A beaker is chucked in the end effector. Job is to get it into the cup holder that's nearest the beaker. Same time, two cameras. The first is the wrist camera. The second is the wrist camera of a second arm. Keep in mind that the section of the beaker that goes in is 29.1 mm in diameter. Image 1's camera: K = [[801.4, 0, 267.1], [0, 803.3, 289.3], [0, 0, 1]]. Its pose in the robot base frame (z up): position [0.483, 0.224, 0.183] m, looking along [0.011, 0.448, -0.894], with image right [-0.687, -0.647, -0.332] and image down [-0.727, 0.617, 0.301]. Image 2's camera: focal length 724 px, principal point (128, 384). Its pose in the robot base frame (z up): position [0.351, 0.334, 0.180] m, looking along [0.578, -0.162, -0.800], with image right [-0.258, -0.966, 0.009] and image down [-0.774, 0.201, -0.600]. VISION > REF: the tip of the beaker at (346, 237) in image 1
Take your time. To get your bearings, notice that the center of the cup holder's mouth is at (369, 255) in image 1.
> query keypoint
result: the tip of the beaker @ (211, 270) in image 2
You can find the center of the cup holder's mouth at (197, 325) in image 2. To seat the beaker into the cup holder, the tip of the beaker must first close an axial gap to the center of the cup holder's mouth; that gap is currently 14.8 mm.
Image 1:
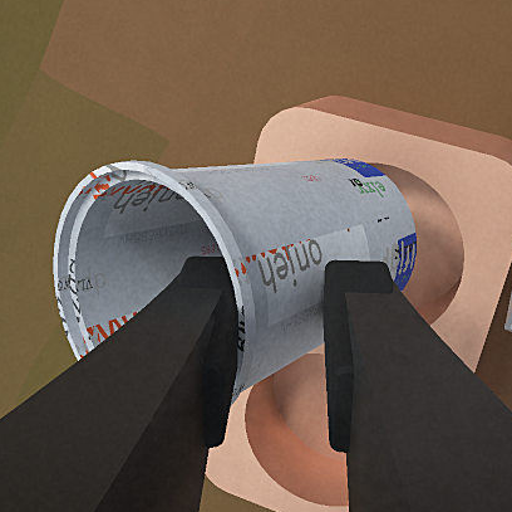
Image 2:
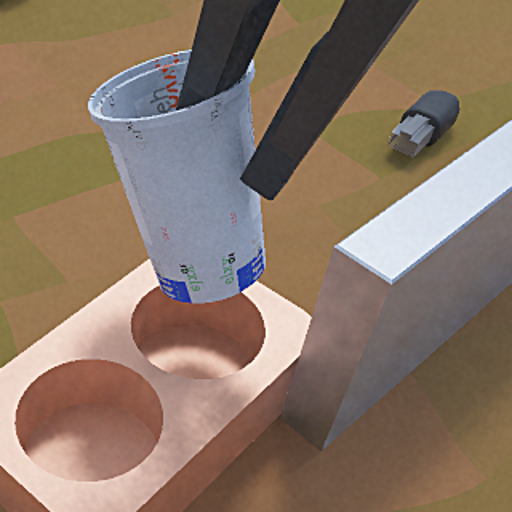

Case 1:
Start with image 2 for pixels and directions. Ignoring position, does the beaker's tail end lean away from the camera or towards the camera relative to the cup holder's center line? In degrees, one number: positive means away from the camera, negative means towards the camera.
9
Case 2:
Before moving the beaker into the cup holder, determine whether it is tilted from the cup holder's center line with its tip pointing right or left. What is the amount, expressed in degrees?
17° right
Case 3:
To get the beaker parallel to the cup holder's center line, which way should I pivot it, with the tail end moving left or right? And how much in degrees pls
17° right
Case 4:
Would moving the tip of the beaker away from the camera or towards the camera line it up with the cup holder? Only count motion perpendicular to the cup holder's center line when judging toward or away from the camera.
towards
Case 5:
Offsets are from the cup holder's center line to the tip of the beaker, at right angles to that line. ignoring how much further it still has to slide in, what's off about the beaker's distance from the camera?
it's too far
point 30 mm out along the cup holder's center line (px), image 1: (331, 301)
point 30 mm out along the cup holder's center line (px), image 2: (208, 245)
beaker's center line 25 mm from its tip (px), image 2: (192, 186)
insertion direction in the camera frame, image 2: [-0.01, 0.60, 0.80]
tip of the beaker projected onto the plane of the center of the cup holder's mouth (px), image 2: (206, 307)
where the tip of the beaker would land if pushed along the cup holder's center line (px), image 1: (364, 219)
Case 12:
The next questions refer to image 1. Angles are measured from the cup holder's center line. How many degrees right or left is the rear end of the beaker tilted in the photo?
20° left.
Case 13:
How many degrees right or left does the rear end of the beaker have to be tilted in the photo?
20° right.
